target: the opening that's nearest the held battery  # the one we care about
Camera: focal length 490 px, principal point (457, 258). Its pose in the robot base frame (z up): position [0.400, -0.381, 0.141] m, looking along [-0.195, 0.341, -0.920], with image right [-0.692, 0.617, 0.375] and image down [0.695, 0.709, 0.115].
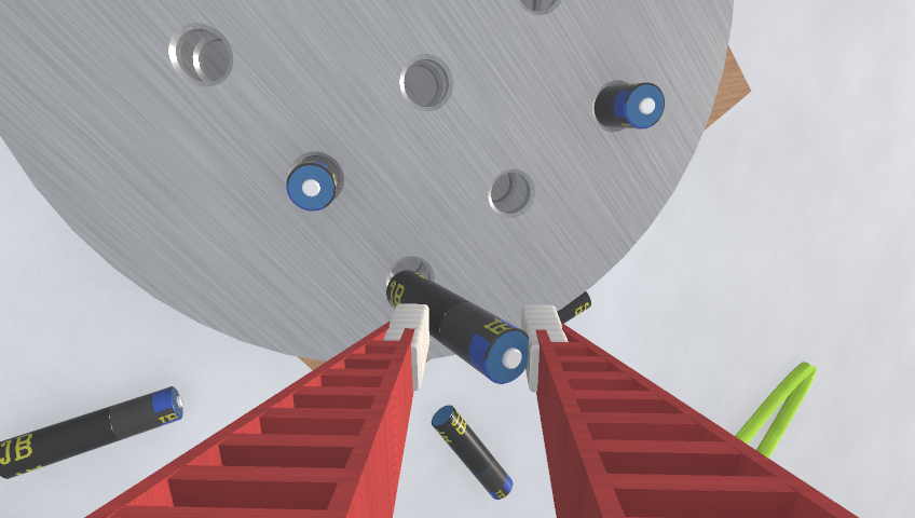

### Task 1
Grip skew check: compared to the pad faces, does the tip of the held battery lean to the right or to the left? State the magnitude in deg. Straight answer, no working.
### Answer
33° left

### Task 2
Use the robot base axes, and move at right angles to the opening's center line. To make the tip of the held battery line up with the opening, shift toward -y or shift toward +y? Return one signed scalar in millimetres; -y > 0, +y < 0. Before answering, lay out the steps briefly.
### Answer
Move to the right ≈ 2.1 mm, along [-0.87, 0.43, 0.23]
Move away from the viewer ≈ 0.7 mm, along [0.42, 0.90, -0.11]
y: 2.1 × 0.43 + 0.7 × 0.9 = 1.5 mm
Answer: -1.5

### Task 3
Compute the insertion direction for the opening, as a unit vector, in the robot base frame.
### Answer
[-0.25, 0.00, -0.97]

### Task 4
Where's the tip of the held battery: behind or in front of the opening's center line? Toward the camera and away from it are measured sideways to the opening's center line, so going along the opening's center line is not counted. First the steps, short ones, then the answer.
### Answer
Tip at (405, 289), opening at (410, 279)
Gap along the axis ≈ 8.3 mm
Pushed straight in, it lands at (402, 279)
Its miss has a component of 2.5 px toward the viewer
Scale that way ≈ 3.52 px/mm
Offset = 2.5 / 3.52 = 0.7 mm
Answer: in front

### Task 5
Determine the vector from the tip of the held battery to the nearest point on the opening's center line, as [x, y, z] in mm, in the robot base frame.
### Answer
[-1.6, 1.6, 0.4]

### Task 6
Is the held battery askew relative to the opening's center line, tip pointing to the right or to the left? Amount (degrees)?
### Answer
20° left

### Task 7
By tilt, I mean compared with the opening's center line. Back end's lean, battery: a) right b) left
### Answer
a
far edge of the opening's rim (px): (415, 297)
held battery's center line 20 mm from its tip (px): (443, 314)
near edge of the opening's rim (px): (405, 260)
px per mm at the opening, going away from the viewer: 3.5
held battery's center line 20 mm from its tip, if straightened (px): (413, 322)
